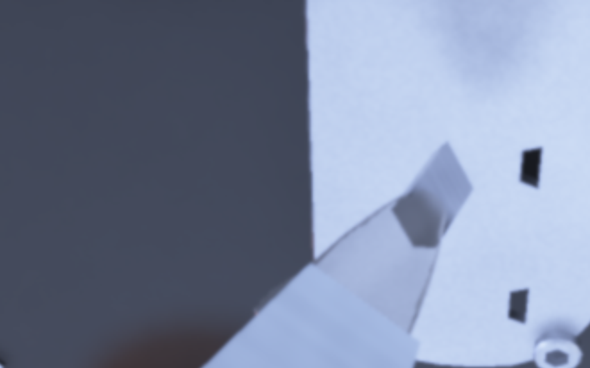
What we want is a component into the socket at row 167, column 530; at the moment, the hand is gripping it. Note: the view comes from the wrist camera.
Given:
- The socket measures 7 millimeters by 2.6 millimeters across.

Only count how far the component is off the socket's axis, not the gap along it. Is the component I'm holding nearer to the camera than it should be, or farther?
It's nearer than it should be.
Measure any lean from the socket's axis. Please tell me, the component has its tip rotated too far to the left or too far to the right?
Too far to the right.
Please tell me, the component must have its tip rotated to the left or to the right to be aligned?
To the left.
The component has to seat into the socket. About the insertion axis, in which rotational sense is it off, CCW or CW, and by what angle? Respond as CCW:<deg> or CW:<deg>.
CCW:32
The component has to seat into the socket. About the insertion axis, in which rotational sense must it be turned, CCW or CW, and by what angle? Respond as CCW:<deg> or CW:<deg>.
CW:32
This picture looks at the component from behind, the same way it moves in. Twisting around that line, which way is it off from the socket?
Counterclockwise.
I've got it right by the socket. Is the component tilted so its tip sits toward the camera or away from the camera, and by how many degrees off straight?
Tip away from the camera, 6°
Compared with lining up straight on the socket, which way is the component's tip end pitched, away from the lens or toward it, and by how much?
Away from the lens, 6°
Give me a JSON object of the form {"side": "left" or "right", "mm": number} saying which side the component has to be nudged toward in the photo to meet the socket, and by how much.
{"side": "right", "mm": 8.9}
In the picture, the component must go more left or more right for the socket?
More right
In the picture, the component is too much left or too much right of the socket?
Too much left
